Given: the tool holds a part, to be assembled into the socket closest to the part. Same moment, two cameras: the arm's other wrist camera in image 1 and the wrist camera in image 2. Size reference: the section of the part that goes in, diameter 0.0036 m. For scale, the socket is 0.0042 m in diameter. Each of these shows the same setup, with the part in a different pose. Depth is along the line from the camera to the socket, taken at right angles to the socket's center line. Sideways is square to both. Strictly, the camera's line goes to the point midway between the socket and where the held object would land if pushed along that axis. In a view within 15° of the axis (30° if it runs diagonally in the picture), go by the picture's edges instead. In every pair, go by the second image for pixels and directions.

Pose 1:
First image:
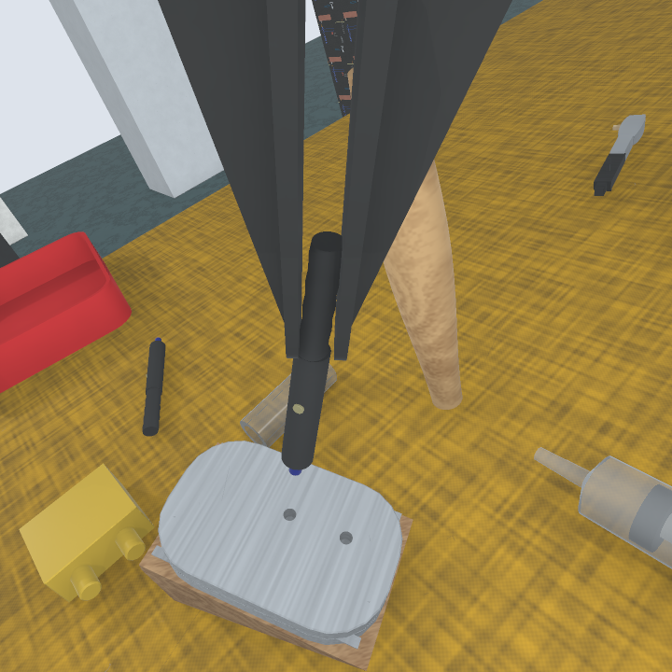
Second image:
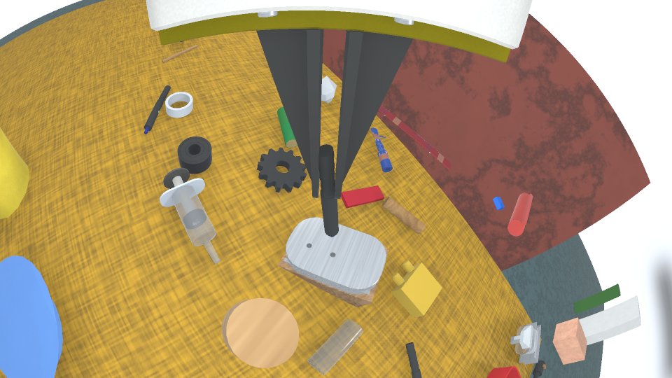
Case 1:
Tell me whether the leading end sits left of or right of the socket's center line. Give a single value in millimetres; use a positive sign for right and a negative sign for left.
-1.8
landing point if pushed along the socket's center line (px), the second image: (330, 254)
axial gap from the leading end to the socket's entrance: 29.1 mm

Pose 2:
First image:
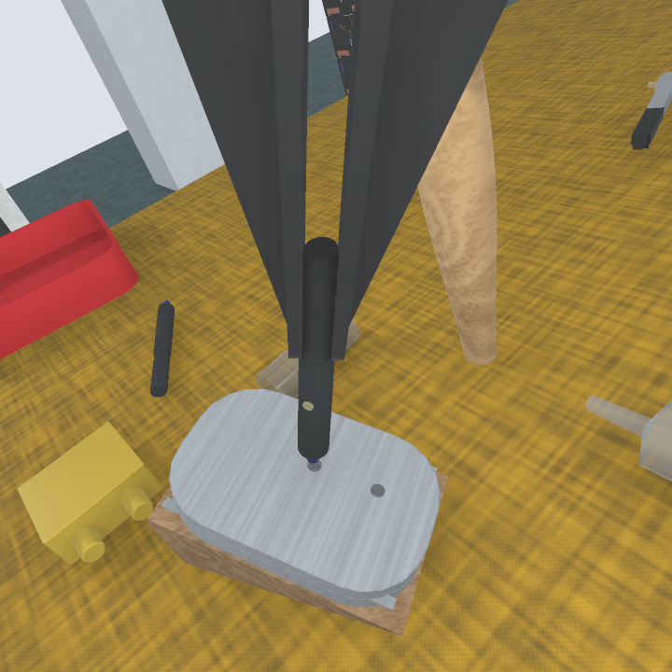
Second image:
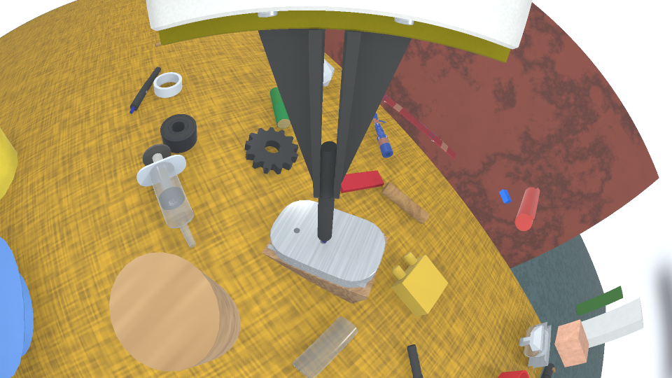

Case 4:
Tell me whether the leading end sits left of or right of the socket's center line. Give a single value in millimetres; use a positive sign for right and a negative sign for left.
0.6

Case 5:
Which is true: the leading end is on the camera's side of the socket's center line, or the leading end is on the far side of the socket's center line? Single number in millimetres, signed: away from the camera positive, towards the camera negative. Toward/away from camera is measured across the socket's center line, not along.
-0.9
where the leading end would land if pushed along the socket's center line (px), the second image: (324, 242)
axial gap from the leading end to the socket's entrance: 2.5 mm

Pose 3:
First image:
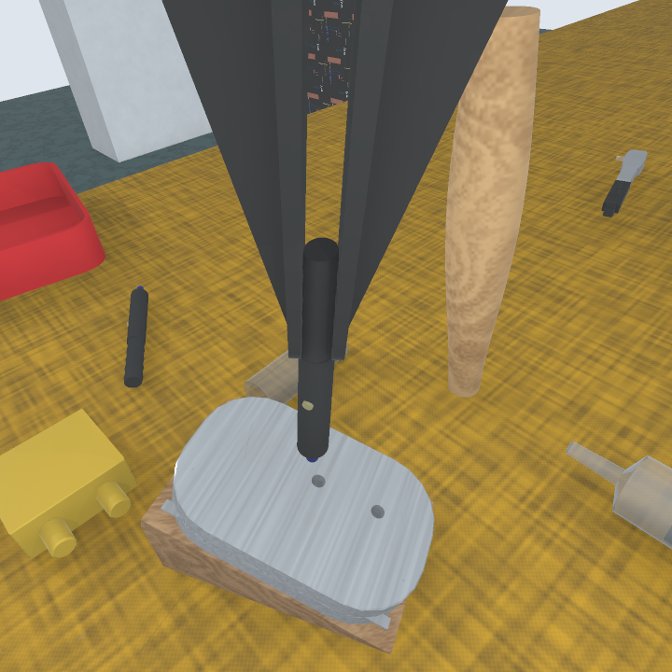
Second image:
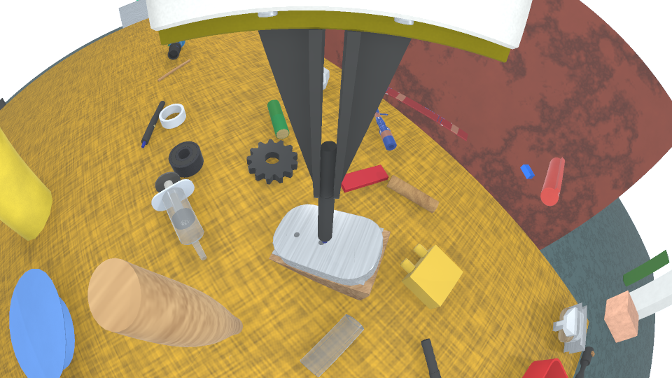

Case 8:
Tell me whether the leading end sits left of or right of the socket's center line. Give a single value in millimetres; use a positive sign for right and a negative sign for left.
2.3

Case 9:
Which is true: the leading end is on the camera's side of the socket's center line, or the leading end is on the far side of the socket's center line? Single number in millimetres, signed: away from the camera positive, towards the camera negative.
-4.4
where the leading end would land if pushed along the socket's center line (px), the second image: (326, 246)
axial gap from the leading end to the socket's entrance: 7.4 mm
